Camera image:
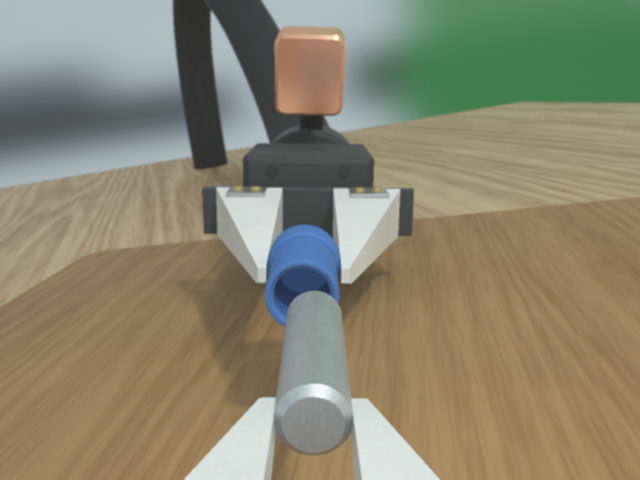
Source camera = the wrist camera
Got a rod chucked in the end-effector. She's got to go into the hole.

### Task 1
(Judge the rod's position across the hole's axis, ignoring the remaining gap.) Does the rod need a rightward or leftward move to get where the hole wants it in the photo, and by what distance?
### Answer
Leftward, 3.6 mm
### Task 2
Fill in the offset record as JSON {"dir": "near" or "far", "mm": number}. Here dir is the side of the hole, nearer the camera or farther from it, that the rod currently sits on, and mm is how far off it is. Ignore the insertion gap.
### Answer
{"dir": "far", "mm": 1.2}
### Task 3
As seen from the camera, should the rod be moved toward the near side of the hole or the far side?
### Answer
near
